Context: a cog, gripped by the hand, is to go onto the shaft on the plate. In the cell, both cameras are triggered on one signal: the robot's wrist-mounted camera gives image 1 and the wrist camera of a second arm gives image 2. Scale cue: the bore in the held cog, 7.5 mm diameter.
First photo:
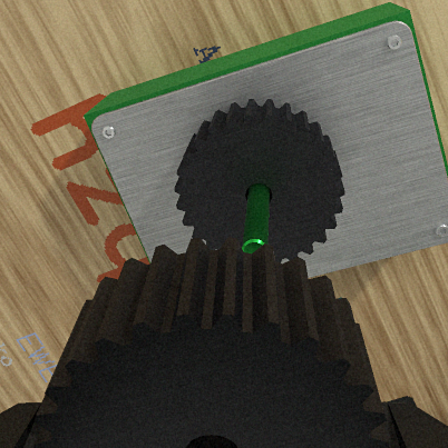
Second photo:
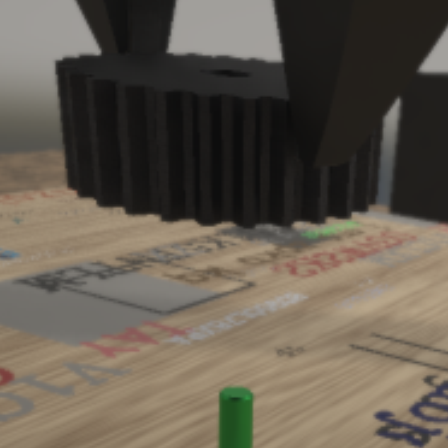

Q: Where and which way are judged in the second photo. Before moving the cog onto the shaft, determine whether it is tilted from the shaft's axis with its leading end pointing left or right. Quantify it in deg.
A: right, 1°
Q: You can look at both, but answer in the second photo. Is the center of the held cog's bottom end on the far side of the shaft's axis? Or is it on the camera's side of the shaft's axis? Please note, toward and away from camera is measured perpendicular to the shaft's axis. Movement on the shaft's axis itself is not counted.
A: far side
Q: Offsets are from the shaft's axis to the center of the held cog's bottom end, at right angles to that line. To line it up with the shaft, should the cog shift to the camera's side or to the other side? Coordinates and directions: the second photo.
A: the camera's side
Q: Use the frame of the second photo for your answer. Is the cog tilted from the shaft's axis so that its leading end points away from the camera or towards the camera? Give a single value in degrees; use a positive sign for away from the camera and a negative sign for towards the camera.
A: +4
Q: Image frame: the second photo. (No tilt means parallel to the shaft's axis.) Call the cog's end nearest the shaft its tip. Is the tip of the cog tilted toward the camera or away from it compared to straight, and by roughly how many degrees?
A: Away from the camera, 4°
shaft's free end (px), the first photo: (254, 251)
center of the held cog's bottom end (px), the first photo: (218, 360)
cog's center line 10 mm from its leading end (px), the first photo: (214, 415)
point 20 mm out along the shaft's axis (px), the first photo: (250, 311)
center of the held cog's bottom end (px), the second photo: (226, 185)
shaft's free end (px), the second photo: (236, 391)
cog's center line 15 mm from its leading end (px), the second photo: (226, 78)
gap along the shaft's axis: 32.6 mm
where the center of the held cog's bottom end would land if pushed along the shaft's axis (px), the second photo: (224, 382)
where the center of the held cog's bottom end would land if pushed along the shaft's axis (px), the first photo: (234, 249)
